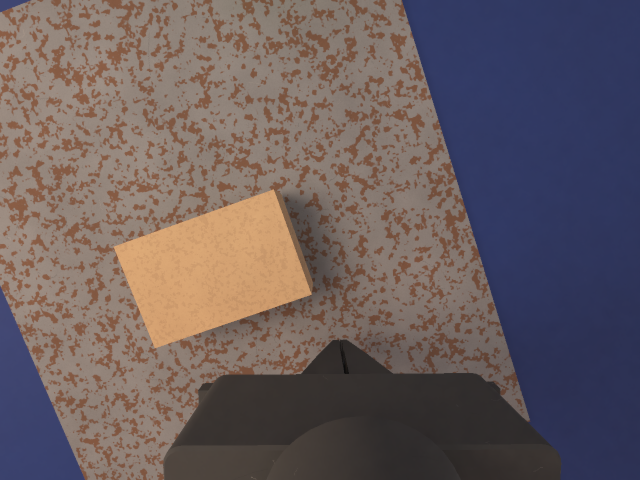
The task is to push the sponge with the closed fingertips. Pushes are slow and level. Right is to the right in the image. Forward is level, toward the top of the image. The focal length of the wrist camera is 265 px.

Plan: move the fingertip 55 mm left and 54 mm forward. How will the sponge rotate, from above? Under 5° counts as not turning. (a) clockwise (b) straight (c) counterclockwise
c
